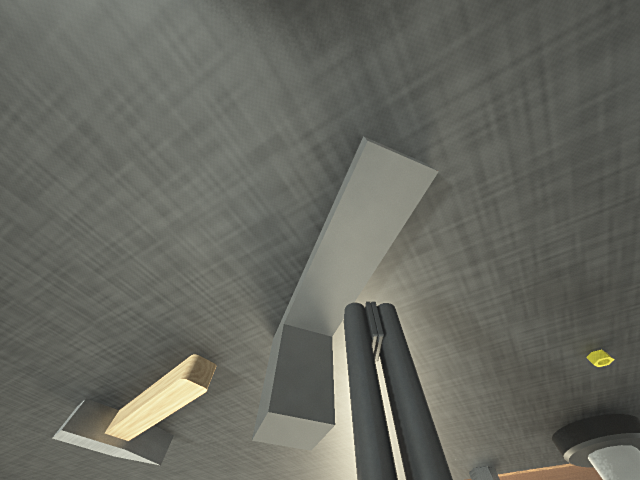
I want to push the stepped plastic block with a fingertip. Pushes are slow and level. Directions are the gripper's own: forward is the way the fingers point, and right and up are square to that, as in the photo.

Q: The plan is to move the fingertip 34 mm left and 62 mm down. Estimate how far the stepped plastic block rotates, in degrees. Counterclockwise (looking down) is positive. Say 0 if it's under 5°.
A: 0

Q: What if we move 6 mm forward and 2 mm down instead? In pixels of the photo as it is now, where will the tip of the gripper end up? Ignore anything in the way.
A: (366, 307)

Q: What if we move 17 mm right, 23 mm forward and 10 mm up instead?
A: (394, 268)

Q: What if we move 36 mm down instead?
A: (361, 358)

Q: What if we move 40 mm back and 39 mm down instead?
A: (373, 451)
